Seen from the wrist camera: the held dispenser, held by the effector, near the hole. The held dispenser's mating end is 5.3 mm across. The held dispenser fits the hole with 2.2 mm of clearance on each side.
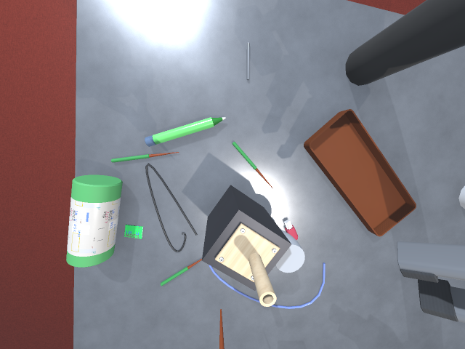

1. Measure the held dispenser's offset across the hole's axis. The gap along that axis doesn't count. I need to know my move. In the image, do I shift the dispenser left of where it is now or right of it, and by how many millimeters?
Right of it, 38.9 mm
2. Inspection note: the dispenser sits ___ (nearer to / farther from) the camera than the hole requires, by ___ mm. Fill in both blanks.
Nearer to, 20.2 mm
